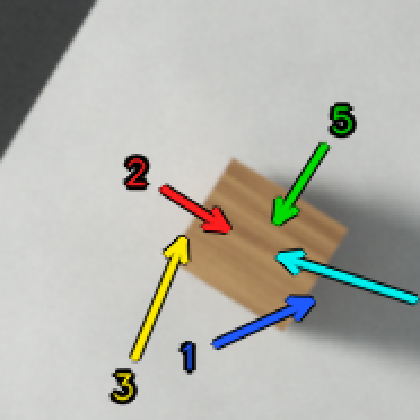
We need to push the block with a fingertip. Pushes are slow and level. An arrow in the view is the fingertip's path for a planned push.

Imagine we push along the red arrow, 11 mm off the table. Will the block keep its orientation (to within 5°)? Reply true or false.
true
